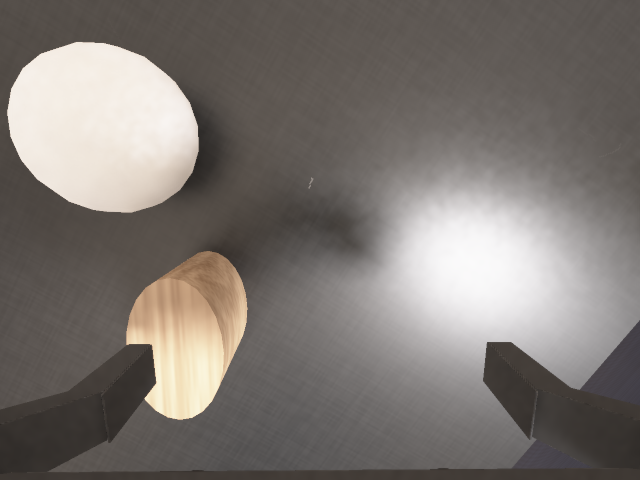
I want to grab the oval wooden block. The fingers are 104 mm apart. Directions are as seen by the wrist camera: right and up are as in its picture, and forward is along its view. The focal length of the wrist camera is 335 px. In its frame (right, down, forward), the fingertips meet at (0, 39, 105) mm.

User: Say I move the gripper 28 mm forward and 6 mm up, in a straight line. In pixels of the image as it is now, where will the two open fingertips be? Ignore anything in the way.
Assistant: (188, 323) and (450, 322)

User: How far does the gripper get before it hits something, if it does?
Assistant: About 24 mm

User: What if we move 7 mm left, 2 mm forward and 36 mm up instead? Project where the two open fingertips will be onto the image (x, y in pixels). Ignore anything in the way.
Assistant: (134, 249) and (459, 247)

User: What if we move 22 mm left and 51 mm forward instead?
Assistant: (162, 323) and (384, 321)

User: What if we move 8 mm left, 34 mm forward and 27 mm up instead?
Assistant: (175, 268) and (424, 266)

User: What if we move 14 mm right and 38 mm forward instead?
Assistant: (230, 331) and (473, 329)

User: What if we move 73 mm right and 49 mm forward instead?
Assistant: (365, 324) and (591, 323)

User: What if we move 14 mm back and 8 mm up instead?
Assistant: (128, 355) and (510, 352)
